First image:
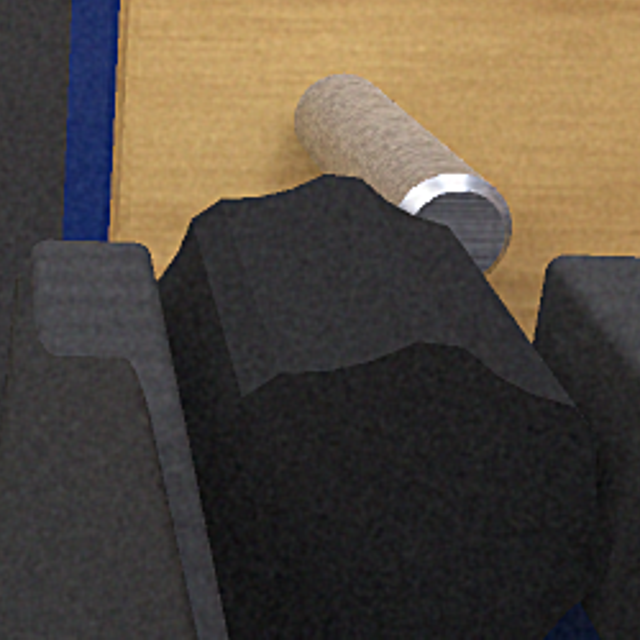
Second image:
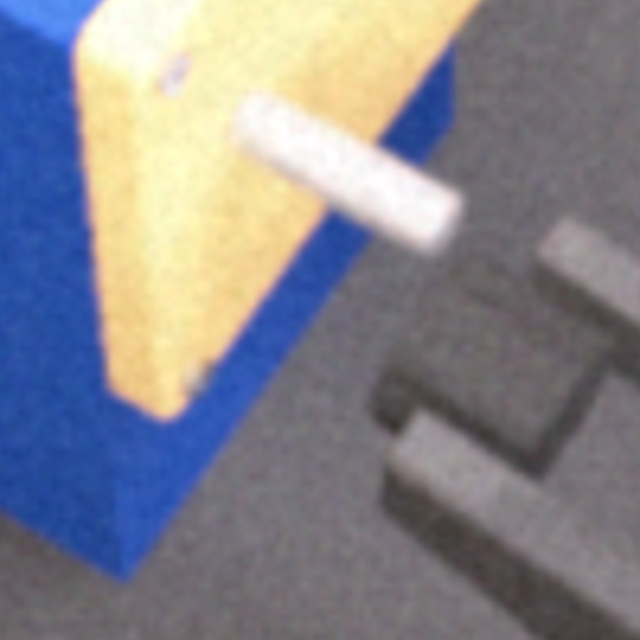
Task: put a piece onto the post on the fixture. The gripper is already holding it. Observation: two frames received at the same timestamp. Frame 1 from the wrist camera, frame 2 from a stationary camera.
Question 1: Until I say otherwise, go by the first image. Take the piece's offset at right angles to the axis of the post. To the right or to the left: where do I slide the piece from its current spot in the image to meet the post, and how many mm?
To the right, 10.2 mm

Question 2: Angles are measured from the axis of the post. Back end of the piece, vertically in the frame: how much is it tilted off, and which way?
6°, down

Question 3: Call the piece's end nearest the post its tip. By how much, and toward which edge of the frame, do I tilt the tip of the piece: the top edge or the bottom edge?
6° toward the bottom edge

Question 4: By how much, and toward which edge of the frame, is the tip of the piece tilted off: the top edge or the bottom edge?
6° toward the top edge

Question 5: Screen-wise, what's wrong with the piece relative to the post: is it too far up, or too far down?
It's too far down on the screen.

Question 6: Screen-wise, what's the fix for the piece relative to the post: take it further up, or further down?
Take it further up on the screen.

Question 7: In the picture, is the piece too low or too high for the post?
It's too low in the picture.

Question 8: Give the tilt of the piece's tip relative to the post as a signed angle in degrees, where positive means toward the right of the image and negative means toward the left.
+2°
